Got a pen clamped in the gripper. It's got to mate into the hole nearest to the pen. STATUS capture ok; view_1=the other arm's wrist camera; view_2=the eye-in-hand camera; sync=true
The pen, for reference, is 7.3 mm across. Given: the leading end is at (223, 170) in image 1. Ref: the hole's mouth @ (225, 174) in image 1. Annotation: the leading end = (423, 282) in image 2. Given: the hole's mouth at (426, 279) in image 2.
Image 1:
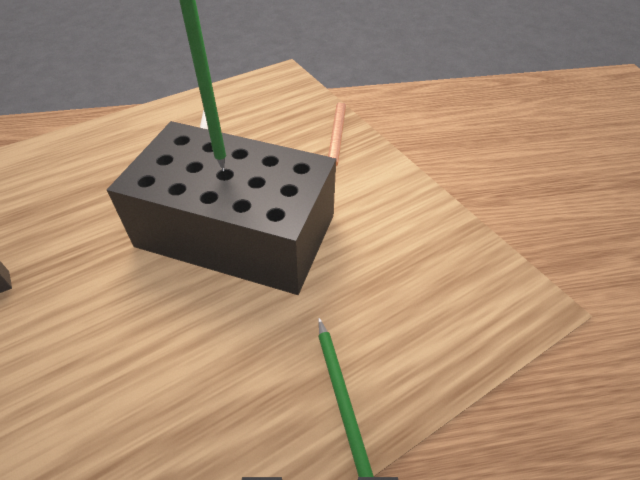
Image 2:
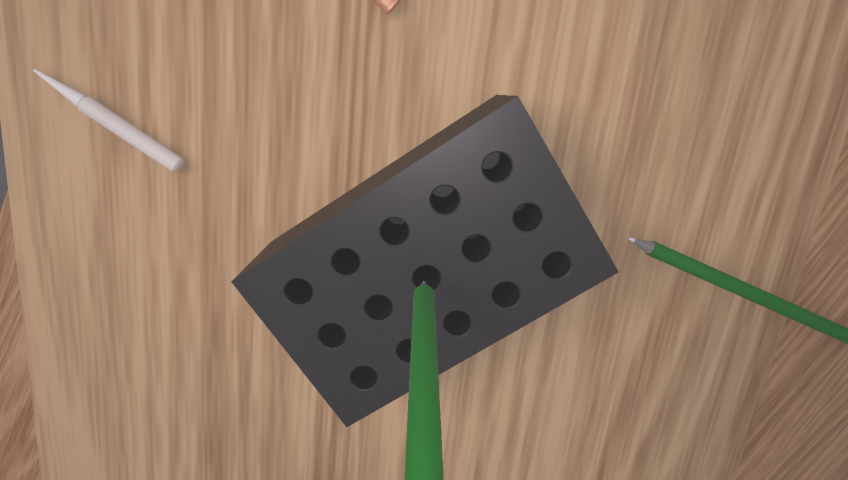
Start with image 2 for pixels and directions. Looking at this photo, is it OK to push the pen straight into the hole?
Yes. It's lined up and straight, so push it straight in.
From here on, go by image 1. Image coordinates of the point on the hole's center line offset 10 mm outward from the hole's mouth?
(222, 162)
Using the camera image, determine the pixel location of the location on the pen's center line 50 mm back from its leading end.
(208, 101)
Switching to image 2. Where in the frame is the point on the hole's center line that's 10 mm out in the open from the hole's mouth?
(426, 288)
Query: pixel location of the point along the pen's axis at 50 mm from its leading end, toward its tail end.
(423, 347)
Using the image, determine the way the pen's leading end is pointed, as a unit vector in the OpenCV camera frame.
[0.00, -0.29, 0.96]
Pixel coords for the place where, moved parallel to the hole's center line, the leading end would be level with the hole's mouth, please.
(423, 279)
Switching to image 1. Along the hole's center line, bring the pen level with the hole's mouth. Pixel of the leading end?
(224, 173)
